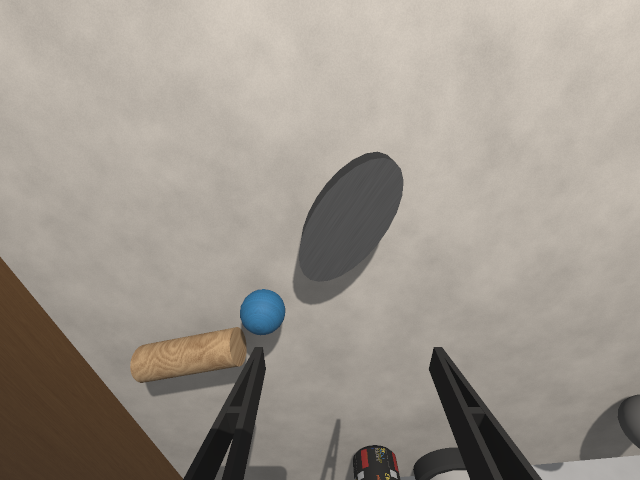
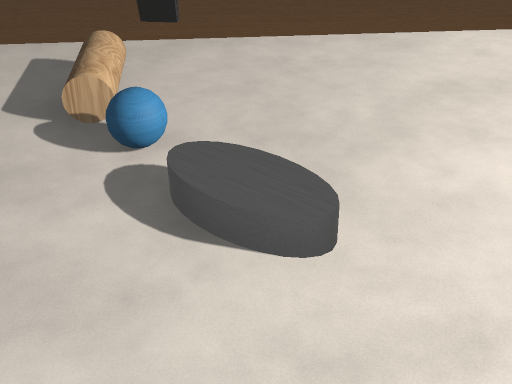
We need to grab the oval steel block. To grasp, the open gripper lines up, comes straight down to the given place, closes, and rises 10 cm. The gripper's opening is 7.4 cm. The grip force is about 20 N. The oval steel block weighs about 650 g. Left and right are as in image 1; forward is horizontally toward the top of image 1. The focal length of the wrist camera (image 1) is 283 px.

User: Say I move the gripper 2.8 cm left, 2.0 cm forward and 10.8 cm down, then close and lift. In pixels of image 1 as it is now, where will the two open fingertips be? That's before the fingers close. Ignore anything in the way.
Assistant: (251, 221) and (349, 220)

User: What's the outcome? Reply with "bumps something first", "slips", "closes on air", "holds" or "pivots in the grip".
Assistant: bumps something first
